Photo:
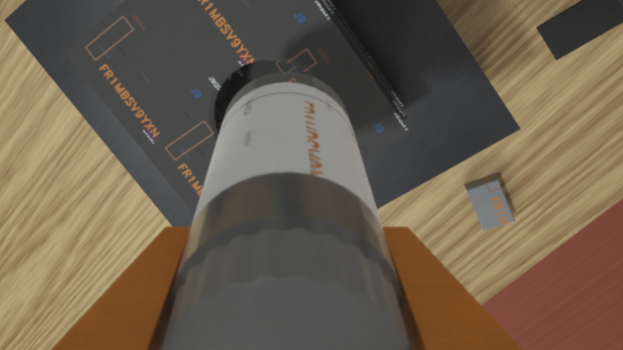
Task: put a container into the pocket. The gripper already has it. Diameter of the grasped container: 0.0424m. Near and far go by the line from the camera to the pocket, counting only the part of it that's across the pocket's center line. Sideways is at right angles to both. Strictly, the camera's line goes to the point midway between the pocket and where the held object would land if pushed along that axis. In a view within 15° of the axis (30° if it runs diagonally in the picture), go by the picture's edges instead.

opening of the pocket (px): (270,118)
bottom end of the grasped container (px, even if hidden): (286,130)
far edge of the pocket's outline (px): (246,165)
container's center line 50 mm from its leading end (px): (286,210)
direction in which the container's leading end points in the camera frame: [0.00, -0.35, 0.94]
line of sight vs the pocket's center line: 21°
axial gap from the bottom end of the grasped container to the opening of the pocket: 33.6 mm
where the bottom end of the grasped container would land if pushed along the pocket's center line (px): (299,102)
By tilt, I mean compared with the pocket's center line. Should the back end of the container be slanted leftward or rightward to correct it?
It should be slanted leftward.
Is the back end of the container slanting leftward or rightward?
It slants rightward.
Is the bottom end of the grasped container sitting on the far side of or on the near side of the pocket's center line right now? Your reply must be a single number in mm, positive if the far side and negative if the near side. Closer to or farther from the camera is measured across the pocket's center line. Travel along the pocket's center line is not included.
-11.9
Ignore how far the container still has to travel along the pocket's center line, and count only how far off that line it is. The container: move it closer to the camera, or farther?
Farther
